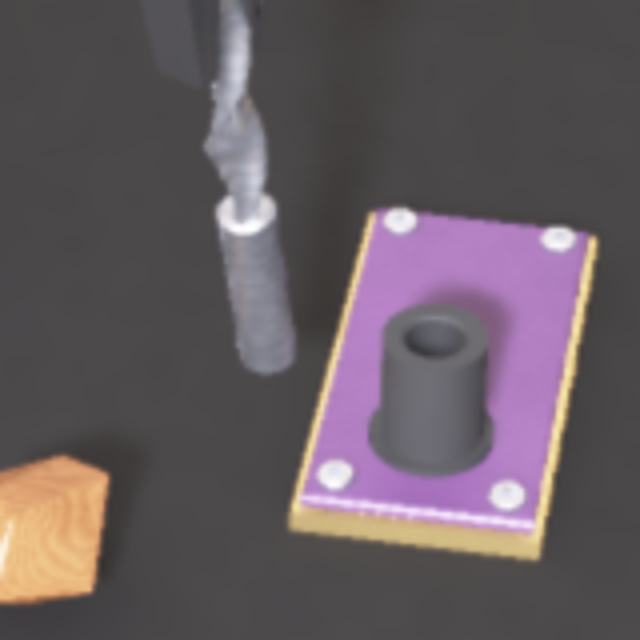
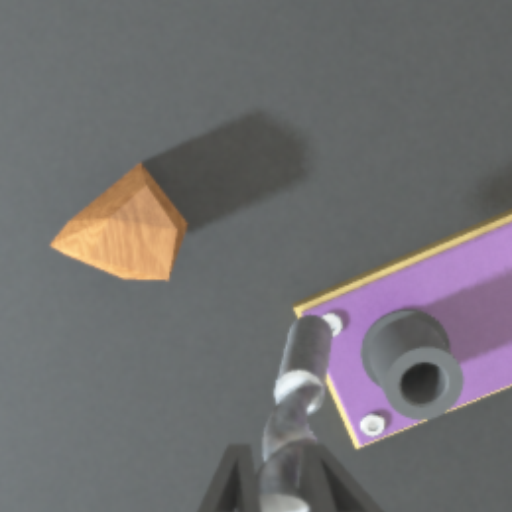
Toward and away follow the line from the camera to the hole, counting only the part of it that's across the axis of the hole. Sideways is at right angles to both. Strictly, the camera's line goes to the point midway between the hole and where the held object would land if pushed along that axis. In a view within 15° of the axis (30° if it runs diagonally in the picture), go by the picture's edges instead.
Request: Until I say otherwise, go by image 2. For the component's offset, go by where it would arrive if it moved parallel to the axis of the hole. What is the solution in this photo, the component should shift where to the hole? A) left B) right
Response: B

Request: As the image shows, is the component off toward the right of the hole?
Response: No

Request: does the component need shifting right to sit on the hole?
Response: yes

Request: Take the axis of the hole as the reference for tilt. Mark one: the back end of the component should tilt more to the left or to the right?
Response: right

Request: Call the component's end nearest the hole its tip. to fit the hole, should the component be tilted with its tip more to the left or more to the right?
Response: left

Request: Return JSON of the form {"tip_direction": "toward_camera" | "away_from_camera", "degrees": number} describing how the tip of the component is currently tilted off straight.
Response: {"tip_direction": "away_from_camera", "degrees": 5}

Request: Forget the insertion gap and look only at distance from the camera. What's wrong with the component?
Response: Too close to the camera.

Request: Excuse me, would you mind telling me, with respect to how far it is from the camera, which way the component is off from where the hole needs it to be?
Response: Too near the camera

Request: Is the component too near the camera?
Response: Yes
